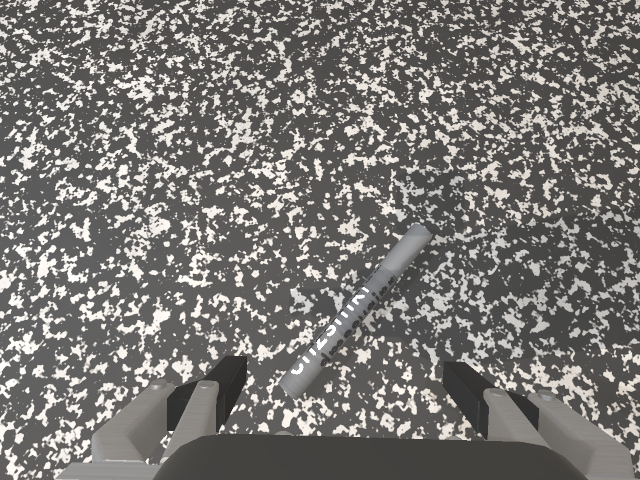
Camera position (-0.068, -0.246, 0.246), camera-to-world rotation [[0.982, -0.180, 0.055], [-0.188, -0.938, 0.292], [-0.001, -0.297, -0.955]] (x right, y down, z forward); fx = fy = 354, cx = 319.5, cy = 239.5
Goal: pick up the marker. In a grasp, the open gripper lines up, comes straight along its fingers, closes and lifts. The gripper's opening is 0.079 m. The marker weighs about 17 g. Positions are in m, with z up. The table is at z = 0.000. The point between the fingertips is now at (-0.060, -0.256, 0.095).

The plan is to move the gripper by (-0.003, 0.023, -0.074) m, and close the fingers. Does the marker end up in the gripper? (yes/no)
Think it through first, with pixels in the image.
Open fingertips: (260, 325) and (387, 328)
Their height above the table: 0.020 m
Way in: clear.
Between the pads: nothing. They close 0.003 m short of it.
Answer: no

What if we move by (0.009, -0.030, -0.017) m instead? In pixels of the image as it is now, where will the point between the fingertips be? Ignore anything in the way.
(377, 438)

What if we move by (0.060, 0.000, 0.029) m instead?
(527, 339)

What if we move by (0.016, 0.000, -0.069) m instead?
(363, 359)

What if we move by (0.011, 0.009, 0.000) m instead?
(366, 343)

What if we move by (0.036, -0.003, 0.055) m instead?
(499, 368)

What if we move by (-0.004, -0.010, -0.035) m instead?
(337, 390)

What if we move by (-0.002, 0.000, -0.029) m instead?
(336, 368)

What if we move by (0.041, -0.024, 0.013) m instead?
(472, 421)
